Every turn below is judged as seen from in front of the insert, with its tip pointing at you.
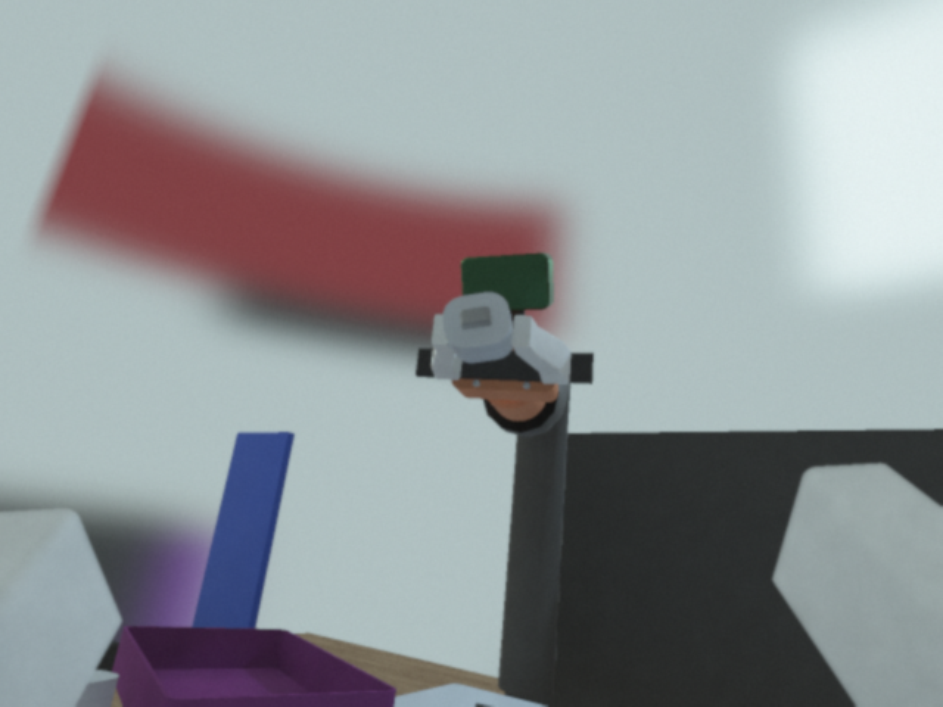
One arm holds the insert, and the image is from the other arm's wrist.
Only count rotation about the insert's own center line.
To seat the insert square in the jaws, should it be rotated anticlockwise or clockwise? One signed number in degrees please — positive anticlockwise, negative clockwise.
-12

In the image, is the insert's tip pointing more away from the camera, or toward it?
Toward
